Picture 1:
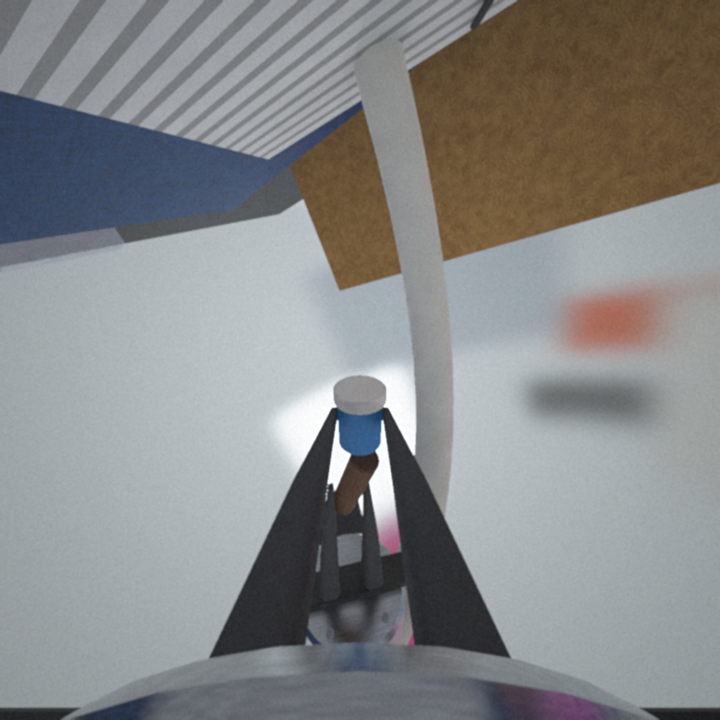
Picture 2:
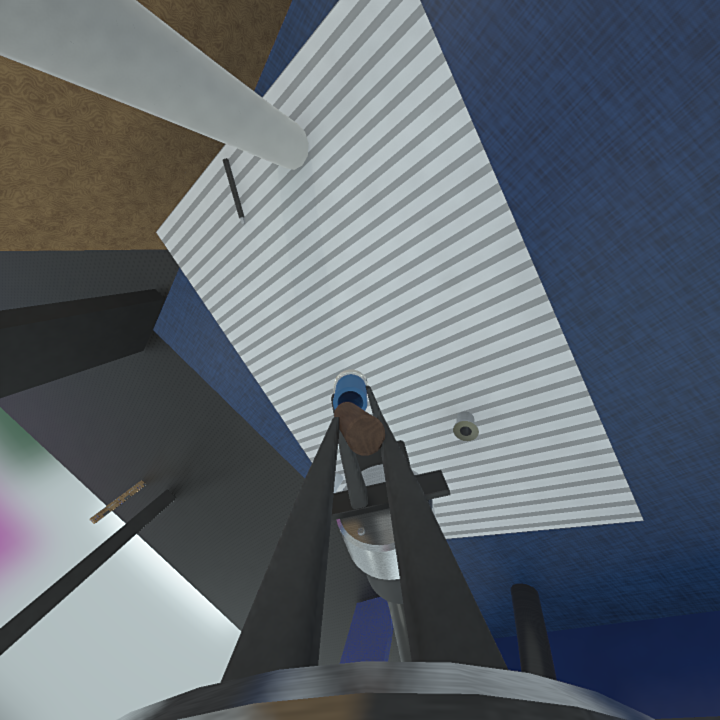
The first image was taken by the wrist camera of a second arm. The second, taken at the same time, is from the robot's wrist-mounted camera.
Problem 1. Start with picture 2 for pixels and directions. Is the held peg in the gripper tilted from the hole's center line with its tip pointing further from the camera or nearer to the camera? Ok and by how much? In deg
Further, 20°
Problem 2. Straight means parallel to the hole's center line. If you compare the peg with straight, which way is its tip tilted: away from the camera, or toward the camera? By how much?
Away from the camera, 20 degrees
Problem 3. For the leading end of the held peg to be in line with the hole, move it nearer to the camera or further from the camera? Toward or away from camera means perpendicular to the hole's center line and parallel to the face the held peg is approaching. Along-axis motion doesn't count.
Nearer
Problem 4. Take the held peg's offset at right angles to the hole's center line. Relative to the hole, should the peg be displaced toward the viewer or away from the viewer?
Toward the viewer
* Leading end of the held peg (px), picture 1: (365, 457)
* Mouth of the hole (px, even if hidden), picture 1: (359, 439)
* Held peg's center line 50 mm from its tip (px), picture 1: (344, 500)
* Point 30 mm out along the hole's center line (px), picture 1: (359, 486)
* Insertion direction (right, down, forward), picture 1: [0.00, -0.90, -0.43]
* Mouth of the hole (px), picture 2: (350, 402)
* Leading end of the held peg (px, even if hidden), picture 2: (346, 415)
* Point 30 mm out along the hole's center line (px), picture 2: (349, 430)
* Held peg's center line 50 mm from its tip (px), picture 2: (364, 433)
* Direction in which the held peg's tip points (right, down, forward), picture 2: [-0.18, 0.06, 0.98]
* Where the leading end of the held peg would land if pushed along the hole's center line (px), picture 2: (347, 408)
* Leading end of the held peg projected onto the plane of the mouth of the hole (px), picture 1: (365, 444)
